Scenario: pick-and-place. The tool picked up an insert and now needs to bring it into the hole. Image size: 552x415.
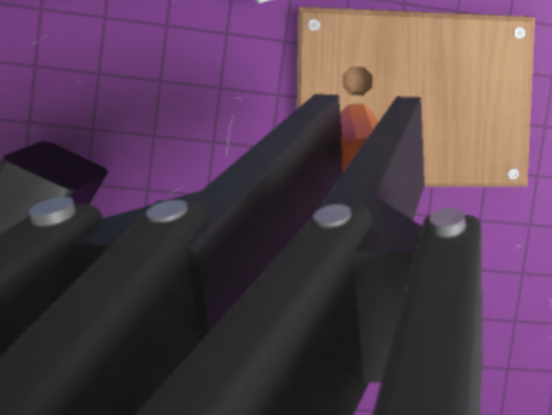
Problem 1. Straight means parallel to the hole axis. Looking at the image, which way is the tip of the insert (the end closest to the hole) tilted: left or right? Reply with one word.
left
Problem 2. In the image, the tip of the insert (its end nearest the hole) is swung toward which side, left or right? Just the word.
left
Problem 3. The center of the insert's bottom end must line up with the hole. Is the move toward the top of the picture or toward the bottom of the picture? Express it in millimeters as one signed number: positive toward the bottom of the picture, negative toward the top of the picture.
-0.6
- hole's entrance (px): (357, 81)
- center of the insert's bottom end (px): (356, 121)
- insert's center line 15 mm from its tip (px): (359, 134)
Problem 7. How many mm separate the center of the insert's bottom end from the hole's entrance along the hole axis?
Unclear when looking along the axis: about 48 to 73 mm. A side view would help.
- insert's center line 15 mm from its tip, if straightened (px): (345, 135)
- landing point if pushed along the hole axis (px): (385, 82)
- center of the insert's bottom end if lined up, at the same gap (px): (316, 119)
